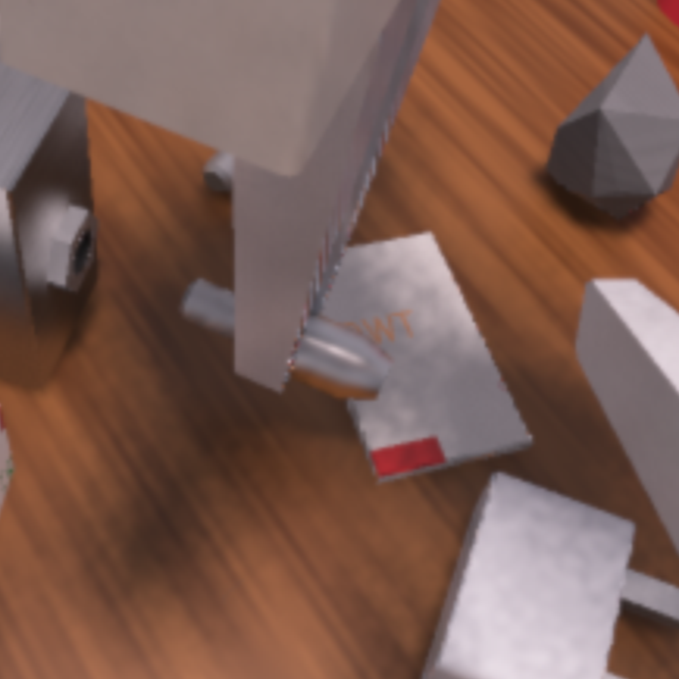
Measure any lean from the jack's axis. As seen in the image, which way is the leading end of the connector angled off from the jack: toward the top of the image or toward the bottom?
top
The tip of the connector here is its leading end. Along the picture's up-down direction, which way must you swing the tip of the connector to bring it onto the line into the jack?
Downward
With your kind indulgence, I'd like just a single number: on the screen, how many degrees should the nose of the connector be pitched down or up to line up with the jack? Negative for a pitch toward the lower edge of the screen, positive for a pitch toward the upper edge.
-6°
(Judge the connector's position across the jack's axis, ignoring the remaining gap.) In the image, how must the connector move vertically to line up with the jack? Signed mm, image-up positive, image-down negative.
+2.7 mm
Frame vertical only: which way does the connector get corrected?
Toward the top
